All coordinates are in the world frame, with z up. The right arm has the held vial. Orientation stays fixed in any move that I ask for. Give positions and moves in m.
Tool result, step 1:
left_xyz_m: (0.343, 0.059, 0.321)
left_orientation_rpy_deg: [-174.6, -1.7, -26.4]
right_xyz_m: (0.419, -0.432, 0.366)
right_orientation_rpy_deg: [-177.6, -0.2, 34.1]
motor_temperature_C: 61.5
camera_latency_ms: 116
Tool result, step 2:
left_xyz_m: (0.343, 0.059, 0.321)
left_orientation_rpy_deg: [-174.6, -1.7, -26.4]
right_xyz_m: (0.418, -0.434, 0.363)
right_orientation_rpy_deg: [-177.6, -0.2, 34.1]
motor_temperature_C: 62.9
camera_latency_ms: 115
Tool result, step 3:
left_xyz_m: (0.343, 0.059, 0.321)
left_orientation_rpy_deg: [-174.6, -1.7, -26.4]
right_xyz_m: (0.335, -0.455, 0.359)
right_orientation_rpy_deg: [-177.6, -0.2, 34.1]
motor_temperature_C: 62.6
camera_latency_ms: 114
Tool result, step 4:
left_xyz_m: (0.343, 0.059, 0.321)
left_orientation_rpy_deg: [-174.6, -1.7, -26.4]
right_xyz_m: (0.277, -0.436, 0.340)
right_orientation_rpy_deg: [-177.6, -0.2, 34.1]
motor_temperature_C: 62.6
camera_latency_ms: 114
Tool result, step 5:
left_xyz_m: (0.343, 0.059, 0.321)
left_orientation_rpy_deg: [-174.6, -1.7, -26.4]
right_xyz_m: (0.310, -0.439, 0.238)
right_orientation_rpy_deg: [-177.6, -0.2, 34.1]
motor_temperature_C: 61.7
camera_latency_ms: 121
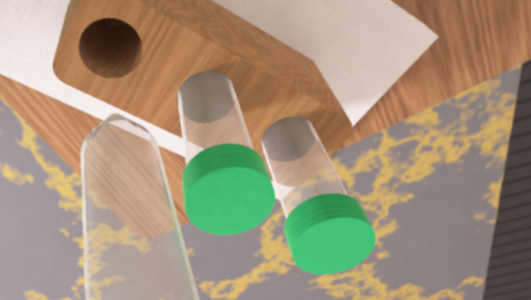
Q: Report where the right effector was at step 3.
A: (0.335, -0.455, 0.359)
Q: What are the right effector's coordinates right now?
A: (0.310, -0.439, 0.238)
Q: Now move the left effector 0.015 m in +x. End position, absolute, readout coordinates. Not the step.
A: (0.358, 0.059, 0.321)
